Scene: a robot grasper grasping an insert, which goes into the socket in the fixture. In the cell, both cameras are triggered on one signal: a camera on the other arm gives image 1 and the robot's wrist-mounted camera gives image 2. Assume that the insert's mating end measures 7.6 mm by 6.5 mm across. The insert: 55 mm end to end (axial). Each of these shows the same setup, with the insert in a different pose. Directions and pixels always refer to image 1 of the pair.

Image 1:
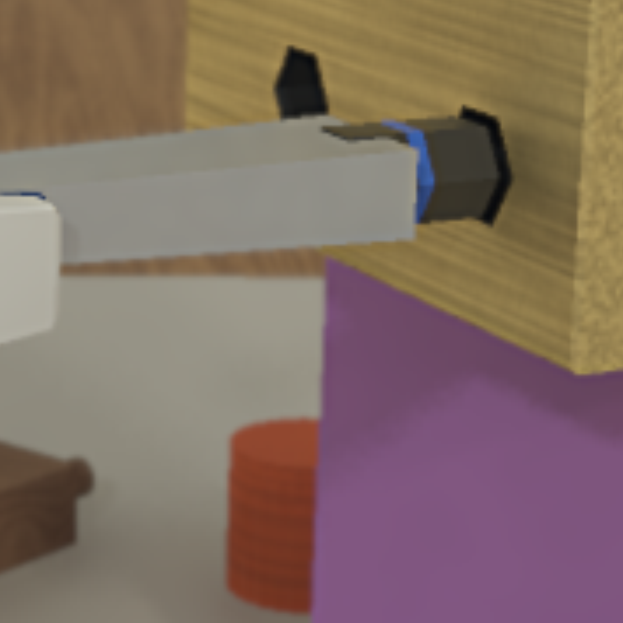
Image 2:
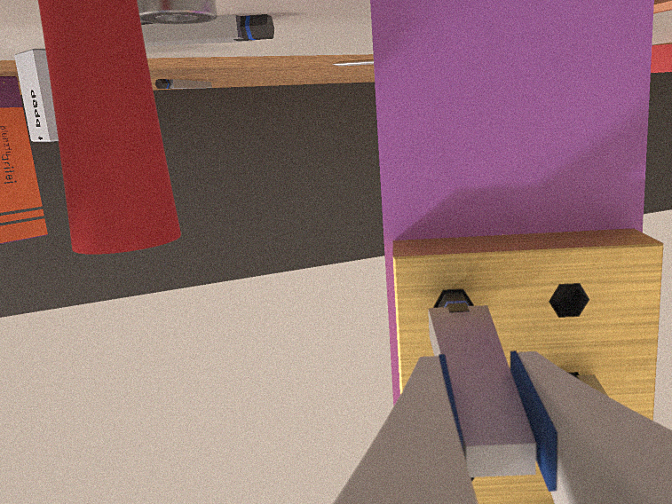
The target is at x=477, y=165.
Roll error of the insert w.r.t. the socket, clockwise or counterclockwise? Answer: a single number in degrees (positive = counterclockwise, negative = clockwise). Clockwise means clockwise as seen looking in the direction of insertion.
0
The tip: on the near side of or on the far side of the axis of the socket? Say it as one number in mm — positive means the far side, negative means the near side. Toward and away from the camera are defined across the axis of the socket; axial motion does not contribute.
0
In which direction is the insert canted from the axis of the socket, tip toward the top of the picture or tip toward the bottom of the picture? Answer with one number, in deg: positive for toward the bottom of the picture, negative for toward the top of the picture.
0
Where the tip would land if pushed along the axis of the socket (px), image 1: x=477, y=165

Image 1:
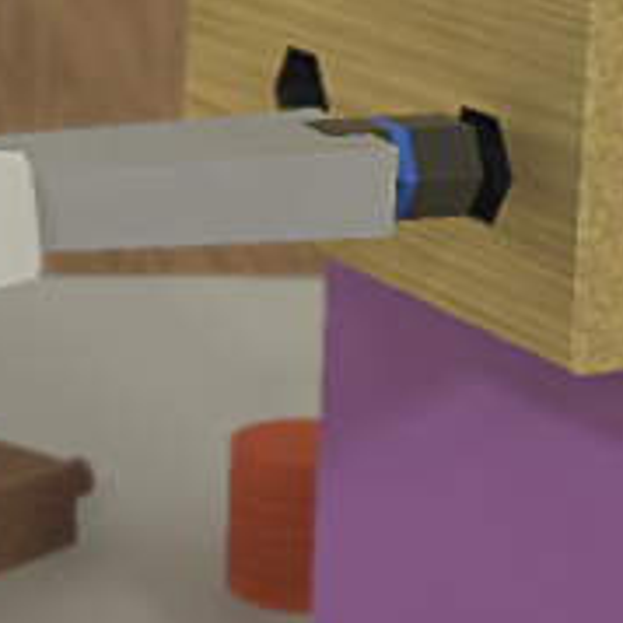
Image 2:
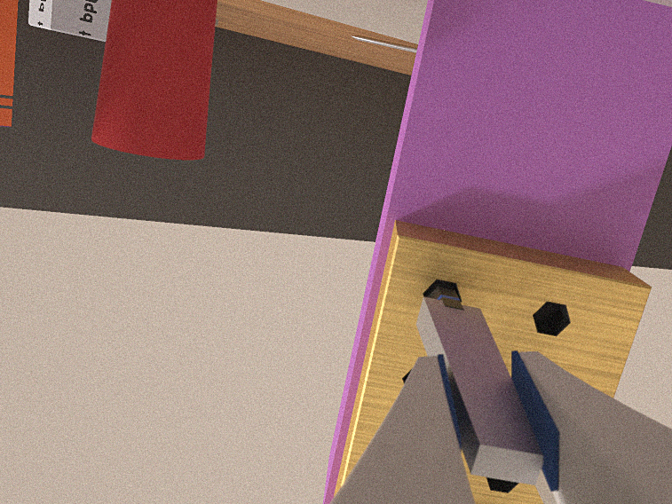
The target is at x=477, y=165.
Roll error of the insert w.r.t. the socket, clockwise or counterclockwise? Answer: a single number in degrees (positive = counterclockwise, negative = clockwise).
-1
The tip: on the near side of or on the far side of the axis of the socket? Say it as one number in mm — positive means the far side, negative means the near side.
0
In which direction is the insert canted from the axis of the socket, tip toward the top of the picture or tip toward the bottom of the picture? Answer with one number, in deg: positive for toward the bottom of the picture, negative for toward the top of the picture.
1
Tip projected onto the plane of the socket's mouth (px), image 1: x=479, y=161

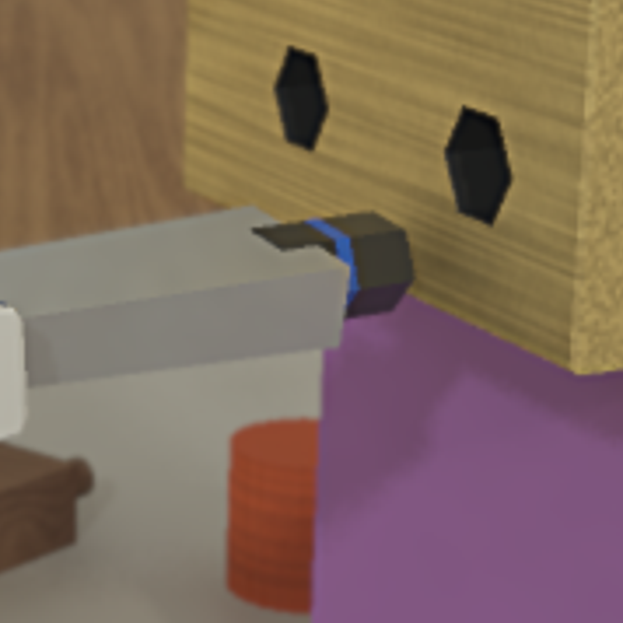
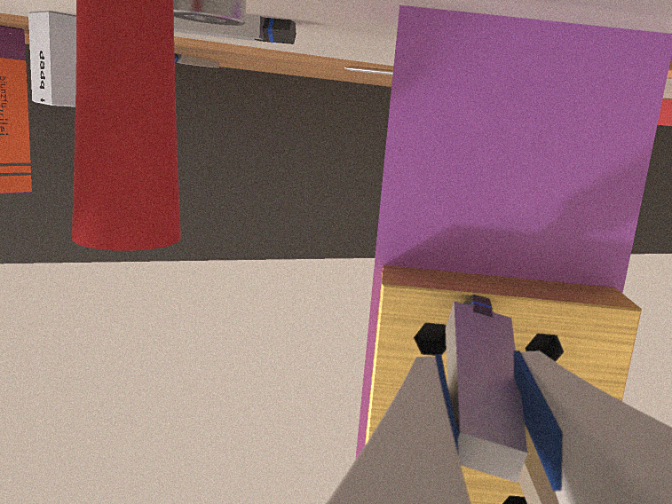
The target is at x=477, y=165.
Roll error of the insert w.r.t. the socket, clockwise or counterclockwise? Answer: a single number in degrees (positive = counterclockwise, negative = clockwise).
-9
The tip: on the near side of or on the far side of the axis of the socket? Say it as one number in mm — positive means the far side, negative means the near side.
11
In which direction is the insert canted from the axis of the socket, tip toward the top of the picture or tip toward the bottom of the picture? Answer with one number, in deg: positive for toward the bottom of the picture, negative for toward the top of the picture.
-2
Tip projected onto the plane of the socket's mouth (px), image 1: x=408, y=258

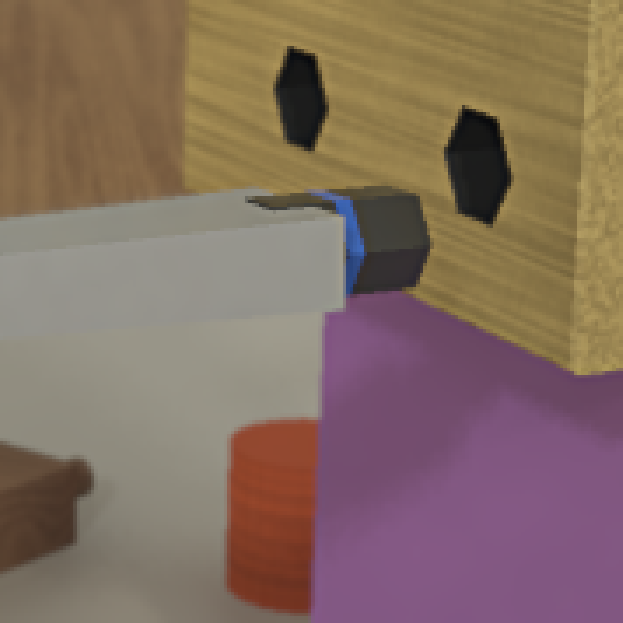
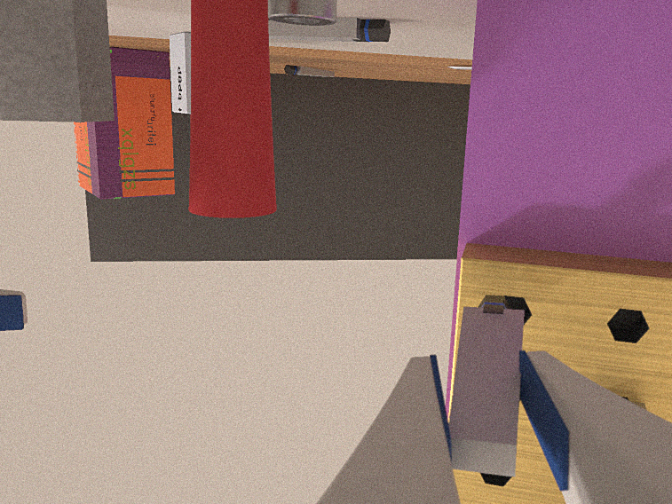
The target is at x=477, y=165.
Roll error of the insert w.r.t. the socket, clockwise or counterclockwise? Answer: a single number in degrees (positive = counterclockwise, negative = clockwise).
3
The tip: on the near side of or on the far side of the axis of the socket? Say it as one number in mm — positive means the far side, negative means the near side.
-3
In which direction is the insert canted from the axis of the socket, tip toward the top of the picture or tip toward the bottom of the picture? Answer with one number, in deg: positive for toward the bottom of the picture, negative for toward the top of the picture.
0
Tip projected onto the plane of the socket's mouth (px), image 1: x=508, y=224

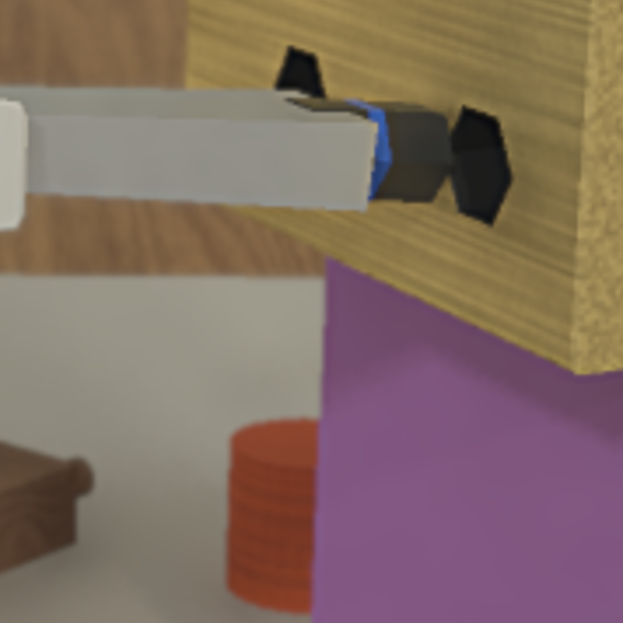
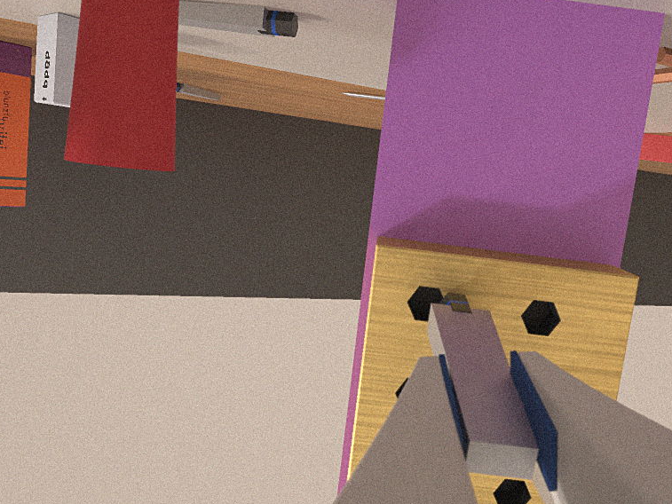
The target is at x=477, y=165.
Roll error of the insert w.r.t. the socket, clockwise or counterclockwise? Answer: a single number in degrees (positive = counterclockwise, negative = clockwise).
0
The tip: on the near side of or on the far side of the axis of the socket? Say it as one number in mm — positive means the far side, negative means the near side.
6
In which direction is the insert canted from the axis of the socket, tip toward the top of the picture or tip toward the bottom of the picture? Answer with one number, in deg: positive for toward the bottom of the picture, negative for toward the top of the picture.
6
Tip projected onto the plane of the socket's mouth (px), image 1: x=433, y=152
